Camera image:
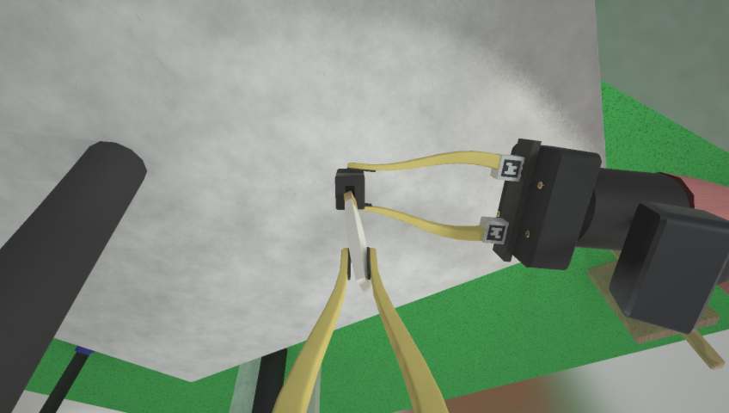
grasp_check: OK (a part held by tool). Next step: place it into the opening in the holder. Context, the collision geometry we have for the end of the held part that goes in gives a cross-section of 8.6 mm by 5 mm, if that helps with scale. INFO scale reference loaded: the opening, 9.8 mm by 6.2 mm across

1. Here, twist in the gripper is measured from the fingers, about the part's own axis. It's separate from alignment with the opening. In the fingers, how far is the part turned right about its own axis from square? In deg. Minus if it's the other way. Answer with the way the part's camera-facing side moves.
-22

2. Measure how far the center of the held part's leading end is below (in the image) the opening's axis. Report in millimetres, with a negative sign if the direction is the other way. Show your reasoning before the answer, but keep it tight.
Tip at (349,197), opening at (350,193)
Gap along the axis ≈ 4.8 mm
Pushed straight in, it lands at (349,195)
Its miss has a component of 2.0 px down in the image
Scale that way ≈ 1.48 px/mm
Offset = 2.0 / 1.48 = 1.4 mm
=> 1.4

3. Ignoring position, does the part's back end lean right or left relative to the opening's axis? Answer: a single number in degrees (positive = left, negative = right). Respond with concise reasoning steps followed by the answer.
Tip at (349,197)
50 mm back along its center line: (358,251)
If it were straight, that would be at (348,223)
The difference has a component of 10.2 px right
At about 2.01 px/mm, that's 10.2 / 2.01 = 5.1 mm
Its back end leans asin(5.1 / 50) = 6° that way, so its tip points left
=> -6

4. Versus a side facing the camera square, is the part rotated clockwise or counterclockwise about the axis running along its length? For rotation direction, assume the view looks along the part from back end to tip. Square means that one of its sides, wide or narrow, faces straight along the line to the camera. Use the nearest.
counterclockwise

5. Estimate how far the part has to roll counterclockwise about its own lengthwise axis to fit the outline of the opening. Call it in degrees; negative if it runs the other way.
-23

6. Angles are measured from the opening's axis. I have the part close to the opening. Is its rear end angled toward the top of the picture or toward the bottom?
Bottom

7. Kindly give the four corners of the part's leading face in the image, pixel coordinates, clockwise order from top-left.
(343,193), (350,190), (355,200), (348,203)

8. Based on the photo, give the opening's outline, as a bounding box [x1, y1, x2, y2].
[345, 185, 354, 200]

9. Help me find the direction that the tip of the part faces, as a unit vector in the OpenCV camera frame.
[-0.13, -0.58, 0.81]

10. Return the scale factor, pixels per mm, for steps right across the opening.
1.5
